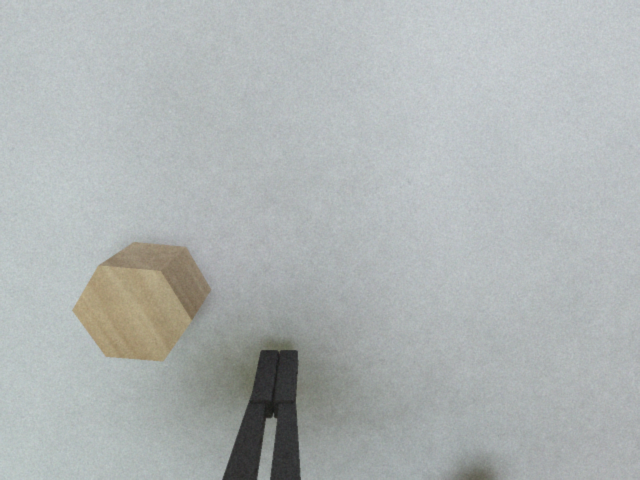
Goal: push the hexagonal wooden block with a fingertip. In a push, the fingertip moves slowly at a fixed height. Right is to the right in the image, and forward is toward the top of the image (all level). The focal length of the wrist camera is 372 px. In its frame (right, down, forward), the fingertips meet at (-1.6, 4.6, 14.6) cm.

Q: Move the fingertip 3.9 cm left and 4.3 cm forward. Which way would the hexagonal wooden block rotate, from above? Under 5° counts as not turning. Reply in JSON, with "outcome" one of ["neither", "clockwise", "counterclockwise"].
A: {"outcome": "counterclockwise"}

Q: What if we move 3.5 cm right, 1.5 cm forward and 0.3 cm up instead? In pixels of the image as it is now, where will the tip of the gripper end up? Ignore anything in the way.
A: (371, 327)

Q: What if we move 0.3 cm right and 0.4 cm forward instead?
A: (286, 348)

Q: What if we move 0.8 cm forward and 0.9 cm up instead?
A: (276, 353)
